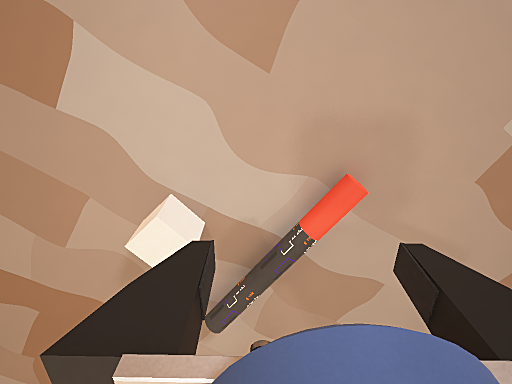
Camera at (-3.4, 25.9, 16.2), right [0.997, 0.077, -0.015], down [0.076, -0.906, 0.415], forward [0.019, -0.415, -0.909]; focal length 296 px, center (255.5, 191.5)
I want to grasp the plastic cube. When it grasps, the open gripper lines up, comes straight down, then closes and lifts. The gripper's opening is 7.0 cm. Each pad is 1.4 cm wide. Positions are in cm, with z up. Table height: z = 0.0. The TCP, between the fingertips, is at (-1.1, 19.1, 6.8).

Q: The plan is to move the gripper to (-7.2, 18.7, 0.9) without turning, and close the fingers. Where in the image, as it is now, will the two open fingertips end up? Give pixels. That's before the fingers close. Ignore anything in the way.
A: (123, 189) and (245, 190)

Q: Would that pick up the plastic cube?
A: No

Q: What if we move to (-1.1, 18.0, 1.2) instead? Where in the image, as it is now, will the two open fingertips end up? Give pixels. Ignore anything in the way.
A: (228, 210) and (350, 211)

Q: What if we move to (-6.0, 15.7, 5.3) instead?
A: (115, 286) and (262, 288)
